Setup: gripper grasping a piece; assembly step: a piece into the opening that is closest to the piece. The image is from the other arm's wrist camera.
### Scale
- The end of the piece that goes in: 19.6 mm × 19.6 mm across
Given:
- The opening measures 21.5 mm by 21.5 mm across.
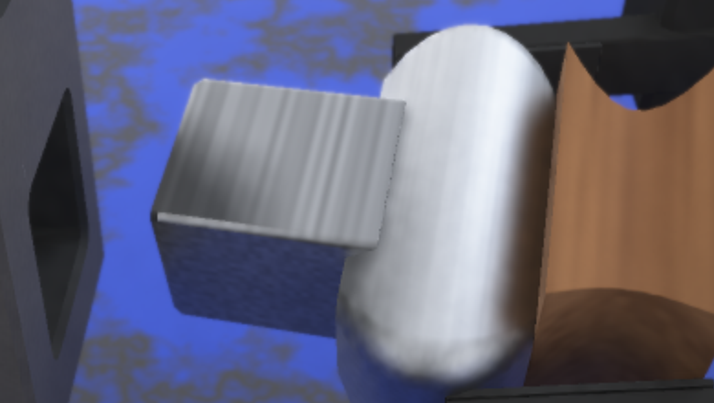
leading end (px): [184, 197]
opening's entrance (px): [62, 222]
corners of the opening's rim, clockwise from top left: [68, 89], [88, 237], [55, 359], [28, 202]
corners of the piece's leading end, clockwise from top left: [195, 80], [214, 183], [174, 310], [148, 215]
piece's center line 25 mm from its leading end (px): [408, 227]
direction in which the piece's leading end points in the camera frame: [-0.96, -0.13, 0.23]
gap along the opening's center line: 13.5 mm
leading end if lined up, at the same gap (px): [182, 224]
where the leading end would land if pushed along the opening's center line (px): [66, 195]

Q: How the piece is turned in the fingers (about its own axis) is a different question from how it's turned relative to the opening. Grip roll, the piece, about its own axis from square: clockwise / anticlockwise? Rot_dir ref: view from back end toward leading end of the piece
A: anticlockwise

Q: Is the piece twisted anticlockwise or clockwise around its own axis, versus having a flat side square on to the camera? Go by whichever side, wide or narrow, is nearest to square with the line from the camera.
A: clockwise

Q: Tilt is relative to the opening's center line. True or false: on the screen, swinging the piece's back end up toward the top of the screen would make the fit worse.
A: False

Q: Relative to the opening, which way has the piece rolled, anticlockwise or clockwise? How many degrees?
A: 17 deg anticlockwise

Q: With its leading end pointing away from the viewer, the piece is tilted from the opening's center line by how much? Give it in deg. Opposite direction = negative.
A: 9

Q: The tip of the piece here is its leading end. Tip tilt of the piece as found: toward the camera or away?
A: As found, the tip is tilted 9° away from the camera.
